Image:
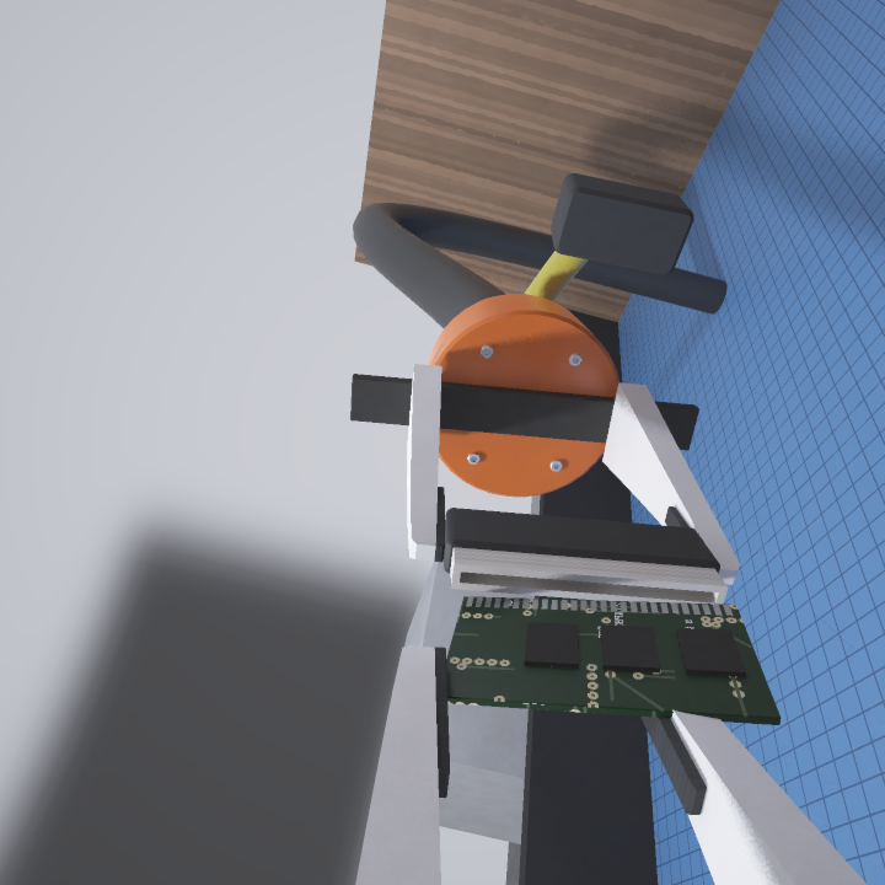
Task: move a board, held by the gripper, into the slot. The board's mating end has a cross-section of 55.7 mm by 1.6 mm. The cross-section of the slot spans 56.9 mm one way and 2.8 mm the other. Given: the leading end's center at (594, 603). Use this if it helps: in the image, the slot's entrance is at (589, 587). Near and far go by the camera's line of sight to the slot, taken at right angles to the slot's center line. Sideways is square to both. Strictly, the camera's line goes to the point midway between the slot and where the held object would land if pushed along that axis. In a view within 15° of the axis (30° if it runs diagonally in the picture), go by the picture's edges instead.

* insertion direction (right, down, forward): [0.00, -0.38, 0.93]
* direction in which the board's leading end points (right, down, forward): [0.19, -0.35, 0.92]
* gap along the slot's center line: 5.3 mm
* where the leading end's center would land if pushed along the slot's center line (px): (588, 588)
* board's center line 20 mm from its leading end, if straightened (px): (618, 669)

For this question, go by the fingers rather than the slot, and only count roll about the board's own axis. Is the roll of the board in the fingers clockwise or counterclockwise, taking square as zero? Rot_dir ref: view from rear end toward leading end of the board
counterclockwise

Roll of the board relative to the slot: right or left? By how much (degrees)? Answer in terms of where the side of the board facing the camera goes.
11° left

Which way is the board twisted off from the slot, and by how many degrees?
Counterclockwise, 11°

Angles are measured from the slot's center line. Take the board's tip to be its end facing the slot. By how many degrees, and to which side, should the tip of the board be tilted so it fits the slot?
10° to the left

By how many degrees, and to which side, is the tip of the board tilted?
10° to the right

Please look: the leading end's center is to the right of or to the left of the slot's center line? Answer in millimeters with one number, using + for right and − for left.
-0.2

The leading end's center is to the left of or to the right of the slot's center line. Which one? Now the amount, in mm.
0.2 mm left
